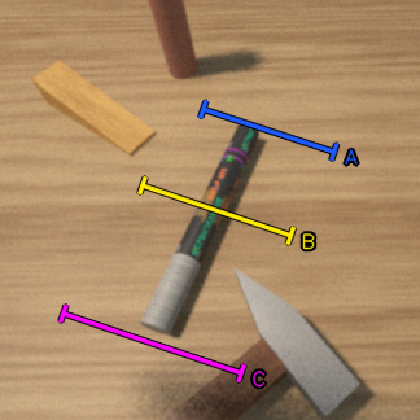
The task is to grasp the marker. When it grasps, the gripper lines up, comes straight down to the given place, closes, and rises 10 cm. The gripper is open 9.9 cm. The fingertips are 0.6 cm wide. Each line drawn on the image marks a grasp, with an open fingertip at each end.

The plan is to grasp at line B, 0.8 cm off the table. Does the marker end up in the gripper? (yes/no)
yes
